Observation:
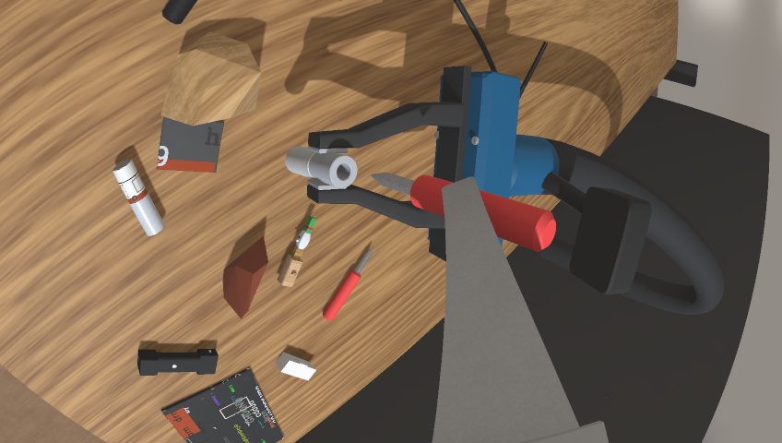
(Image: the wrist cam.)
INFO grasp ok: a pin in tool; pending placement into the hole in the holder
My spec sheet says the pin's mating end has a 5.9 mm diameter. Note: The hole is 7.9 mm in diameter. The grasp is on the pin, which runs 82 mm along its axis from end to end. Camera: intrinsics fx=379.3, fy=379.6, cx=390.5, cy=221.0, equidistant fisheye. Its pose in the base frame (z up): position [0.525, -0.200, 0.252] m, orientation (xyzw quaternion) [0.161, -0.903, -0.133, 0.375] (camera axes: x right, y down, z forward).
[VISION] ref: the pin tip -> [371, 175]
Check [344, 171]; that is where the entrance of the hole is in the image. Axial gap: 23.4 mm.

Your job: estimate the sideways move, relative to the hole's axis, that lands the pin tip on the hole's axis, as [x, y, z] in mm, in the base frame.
[-2.3, 1.4, 0.3]
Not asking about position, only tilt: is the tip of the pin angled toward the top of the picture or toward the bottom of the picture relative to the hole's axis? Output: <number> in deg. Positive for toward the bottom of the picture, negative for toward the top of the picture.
-1.8
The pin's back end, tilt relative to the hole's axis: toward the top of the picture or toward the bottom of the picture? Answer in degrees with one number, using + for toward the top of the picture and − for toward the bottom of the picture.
-1.8
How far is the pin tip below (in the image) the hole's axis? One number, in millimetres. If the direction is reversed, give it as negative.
-1.6
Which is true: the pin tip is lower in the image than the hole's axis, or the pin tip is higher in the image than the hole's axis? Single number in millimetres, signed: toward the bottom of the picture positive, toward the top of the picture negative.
-1.6
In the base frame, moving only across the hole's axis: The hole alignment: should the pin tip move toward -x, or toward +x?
-x
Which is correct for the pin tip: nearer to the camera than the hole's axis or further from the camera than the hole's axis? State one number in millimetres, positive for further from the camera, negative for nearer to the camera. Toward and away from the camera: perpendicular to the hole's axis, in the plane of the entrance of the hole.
-2.2
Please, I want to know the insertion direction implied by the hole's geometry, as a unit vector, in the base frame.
[-0.04, 0.11, -0.99]
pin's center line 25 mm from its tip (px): [412, 187]
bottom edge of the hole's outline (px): [342, 179]
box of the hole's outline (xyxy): [337, 163, 351, 179]
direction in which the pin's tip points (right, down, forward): [-0.64, -0.28, 0.72]
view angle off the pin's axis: 39.0°
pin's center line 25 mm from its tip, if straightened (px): [412, 185]
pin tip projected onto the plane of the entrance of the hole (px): [341, 167]
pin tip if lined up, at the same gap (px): [374, 179]
